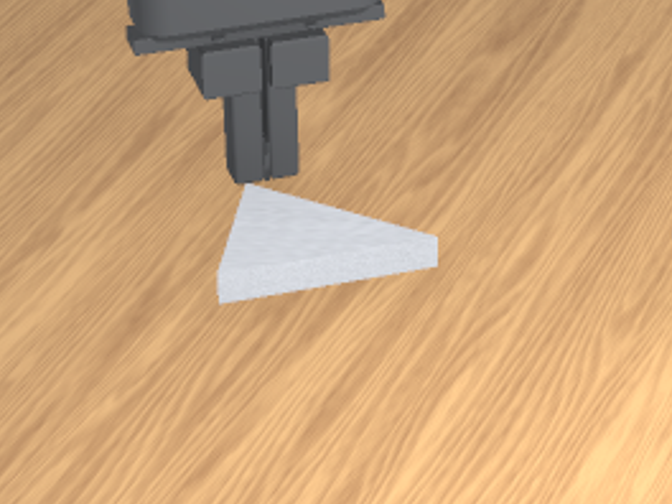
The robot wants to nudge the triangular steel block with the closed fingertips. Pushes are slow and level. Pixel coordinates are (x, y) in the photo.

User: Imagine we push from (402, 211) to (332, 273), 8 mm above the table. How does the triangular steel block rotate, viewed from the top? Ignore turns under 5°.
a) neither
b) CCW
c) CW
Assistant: c
